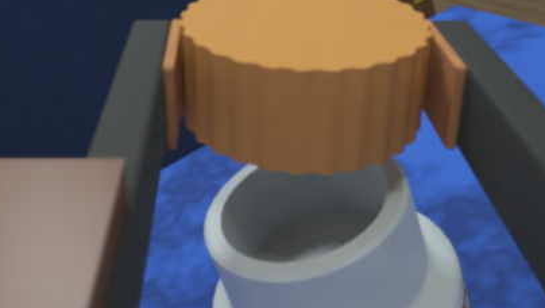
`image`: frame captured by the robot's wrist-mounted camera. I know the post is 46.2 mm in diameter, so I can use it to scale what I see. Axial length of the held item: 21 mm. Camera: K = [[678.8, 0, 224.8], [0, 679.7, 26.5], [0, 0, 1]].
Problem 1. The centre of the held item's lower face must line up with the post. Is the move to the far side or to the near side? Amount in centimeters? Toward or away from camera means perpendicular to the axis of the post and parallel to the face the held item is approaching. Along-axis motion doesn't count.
0.59 cm to the near side

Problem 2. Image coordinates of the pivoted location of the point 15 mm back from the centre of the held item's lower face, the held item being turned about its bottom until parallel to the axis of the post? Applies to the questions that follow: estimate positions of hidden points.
(279, 48)

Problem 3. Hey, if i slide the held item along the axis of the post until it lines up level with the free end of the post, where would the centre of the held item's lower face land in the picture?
(321, 175)

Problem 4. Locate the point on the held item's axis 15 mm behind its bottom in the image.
(302, 45)

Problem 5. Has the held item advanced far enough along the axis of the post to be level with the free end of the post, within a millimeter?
no

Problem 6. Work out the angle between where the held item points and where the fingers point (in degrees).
90

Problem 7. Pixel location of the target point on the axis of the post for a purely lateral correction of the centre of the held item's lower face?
(277, 130)

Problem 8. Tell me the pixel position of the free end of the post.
(301, 198)

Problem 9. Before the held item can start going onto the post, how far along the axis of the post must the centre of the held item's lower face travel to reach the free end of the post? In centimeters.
1.82 cm

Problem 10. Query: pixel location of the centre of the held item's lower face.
(299, 108)

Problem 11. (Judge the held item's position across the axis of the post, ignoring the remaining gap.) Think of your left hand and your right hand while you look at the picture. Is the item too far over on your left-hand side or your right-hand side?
It's too far over on the right-hand side.

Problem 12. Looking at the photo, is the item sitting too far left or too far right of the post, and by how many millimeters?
Too far right, 5.8 mm

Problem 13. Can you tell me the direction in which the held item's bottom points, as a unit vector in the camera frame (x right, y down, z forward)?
[0.00, 0.93, 0.36]
